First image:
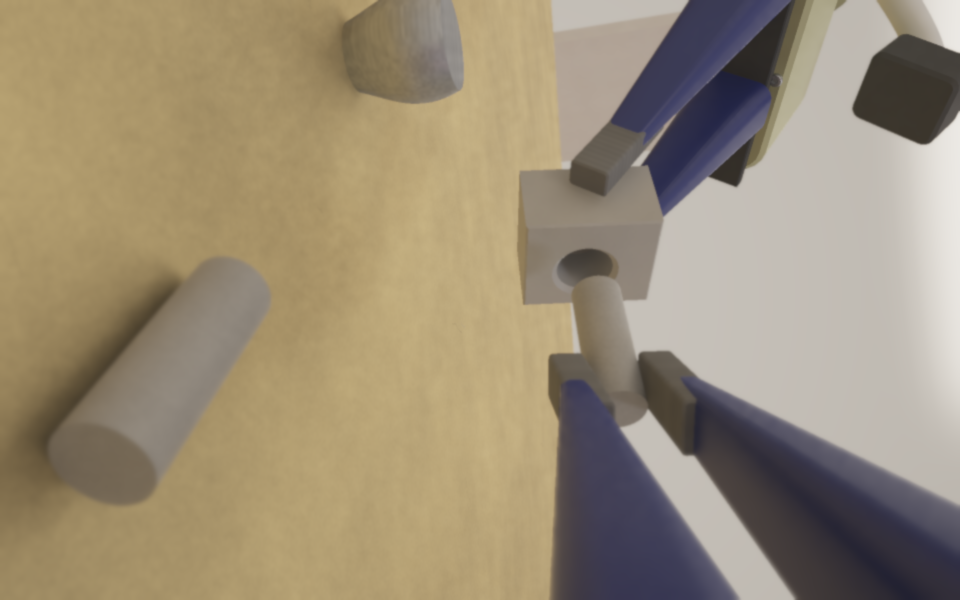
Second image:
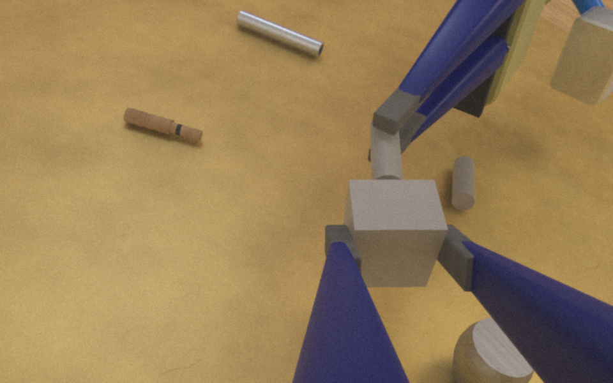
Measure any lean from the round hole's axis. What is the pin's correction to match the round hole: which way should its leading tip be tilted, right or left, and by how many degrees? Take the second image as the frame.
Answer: Right, 5 degrees
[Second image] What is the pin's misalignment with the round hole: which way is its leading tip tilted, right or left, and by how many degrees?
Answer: Left, 5 degrees
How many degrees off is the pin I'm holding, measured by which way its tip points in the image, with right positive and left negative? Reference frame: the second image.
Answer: -5°
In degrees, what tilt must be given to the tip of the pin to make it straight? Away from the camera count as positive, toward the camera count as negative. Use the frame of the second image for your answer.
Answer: +2°
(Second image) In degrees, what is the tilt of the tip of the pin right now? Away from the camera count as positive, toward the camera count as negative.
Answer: -2°
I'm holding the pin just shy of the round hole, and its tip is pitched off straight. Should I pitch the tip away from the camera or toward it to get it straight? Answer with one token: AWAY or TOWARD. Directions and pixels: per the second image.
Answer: AWAY
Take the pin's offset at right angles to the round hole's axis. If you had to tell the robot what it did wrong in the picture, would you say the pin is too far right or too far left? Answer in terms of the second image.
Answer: I'd say it's too far right.
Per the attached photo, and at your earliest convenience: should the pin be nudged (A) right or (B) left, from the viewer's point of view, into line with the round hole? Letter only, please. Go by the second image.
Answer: B
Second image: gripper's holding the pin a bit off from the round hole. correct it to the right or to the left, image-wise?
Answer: to the left
